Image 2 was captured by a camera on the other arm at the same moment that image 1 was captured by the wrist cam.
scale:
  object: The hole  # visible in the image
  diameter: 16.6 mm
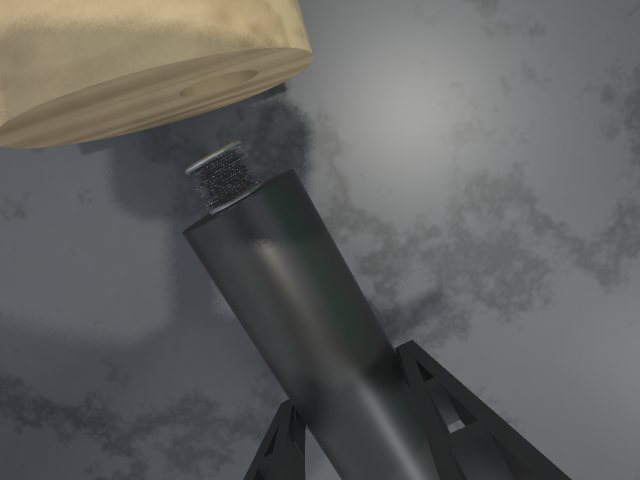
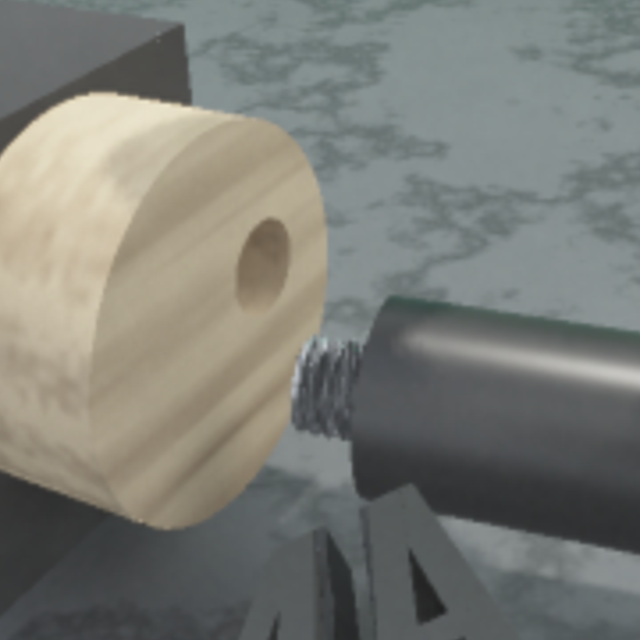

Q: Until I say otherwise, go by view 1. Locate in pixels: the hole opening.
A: (219, 83)
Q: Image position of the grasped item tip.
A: (211, 155)
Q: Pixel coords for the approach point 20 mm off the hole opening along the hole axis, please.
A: (250, 177)
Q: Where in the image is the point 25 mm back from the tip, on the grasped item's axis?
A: (264, 242)
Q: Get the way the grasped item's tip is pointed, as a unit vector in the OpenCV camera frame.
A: [-0.48, -0.85, -0.23]
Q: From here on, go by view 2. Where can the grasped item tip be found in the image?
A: (305, 382)
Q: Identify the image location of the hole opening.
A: (263, 267)
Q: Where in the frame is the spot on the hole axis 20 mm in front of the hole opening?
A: (370, 292)
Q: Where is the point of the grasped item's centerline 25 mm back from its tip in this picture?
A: (460, 410)
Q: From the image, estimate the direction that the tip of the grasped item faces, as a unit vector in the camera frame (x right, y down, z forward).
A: [-0.93, -0.10, 0.34]
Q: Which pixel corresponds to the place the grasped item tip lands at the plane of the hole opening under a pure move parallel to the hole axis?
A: (238, 363)
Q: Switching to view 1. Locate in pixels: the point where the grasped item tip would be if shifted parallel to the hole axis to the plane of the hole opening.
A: (193, 102)
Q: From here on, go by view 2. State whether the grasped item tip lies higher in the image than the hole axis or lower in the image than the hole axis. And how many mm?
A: lower, 16 mm
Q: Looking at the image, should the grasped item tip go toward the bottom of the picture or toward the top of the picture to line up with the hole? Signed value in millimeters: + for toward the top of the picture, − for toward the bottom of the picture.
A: 16
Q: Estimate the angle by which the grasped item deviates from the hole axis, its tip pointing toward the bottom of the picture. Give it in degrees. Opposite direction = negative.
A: 5
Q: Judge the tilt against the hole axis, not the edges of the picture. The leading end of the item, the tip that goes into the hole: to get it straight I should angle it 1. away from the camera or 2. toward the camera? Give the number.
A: 1
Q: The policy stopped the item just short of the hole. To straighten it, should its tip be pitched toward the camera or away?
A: Its tip should be pitched away from the camera.
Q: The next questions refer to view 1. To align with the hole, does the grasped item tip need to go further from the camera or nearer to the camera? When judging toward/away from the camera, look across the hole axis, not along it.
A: nearer
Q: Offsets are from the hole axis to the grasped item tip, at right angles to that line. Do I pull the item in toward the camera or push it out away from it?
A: Pull it in toward the camera, 15 mm.
